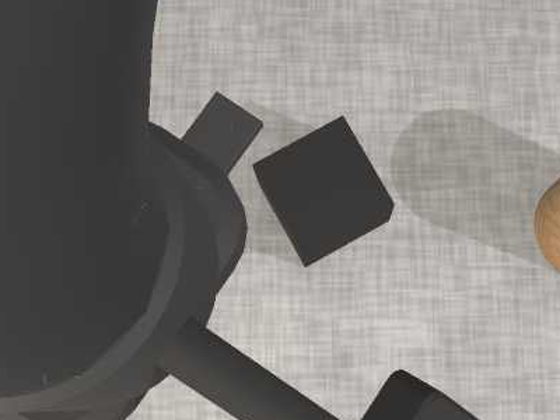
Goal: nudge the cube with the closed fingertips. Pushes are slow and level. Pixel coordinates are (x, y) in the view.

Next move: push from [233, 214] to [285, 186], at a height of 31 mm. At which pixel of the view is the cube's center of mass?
[323, 194]

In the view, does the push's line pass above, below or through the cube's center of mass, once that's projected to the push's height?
Above it

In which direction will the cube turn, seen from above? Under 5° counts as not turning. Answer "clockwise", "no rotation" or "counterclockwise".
clockwise
